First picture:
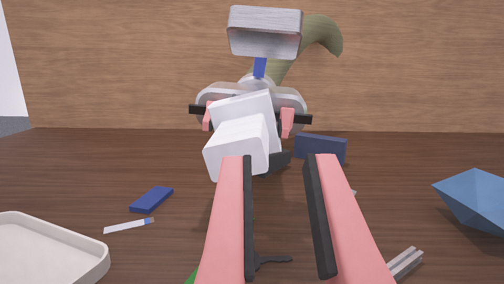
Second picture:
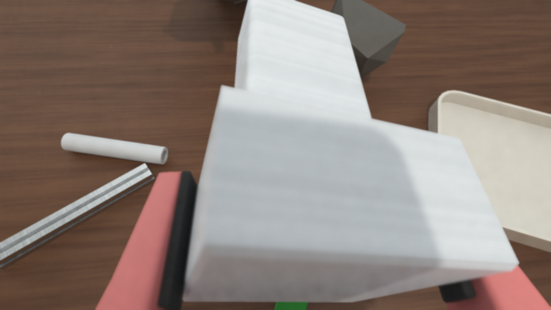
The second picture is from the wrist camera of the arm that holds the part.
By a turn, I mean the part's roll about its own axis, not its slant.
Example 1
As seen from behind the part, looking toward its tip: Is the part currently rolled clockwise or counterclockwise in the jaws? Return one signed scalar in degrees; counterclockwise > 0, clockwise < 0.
-18
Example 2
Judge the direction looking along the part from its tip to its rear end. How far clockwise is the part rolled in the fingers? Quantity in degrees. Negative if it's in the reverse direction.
-18
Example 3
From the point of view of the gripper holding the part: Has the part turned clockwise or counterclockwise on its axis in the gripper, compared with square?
clockwise
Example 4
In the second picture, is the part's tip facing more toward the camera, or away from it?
away
